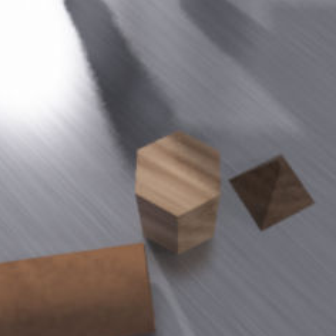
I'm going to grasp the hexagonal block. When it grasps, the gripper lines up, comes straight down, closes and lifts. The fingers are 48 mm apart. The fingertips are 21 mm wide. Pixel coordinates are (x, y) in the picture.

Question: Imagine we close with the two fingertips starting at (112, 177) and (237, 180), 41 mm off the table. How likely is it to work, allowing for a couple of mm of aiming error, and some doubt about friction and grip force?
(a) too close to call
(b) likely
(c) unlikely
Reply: b
